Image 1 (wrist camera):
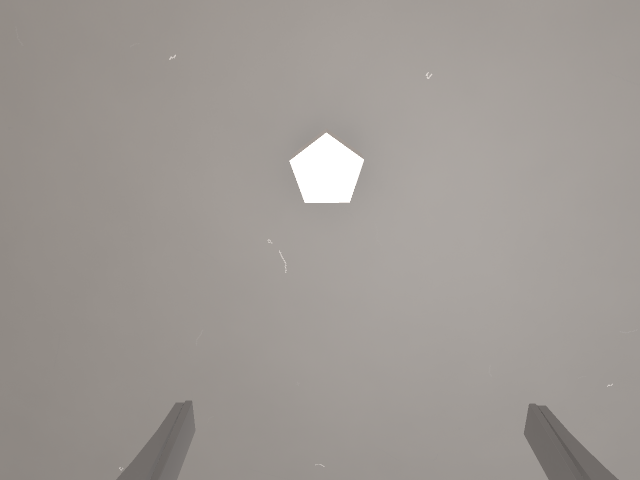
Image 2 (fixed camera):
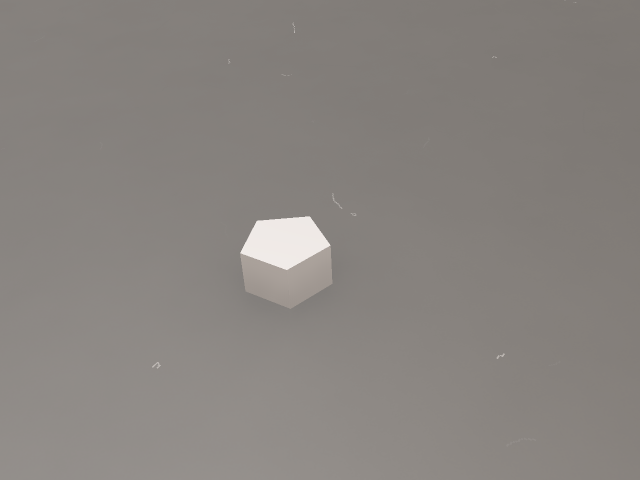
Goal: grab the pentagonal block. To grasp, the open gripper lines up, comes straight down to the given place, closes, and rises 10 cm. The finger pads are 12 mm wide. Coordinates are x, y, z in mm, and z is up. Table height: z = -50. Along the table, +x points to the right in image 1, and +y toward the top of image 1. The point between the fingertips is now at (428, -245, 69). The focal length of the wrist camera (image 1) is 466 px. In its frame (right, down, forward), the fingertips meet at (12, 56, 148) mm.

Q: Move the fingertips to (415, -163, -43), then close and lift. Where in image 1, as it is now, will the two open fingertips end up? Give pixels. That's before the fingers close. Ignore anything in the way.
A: (215, 120) and (431, 120)

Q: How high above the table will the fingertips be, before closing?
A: 7 mm

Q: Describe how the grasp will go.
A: A finger catches its edge, and pushes it aside.

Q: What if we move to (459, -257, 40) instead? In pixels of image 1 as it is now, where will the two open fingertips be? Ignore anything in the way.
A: (299, 391) and (575, 394)

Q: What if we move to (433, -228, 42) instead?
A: (225, 325) and (519, 327)
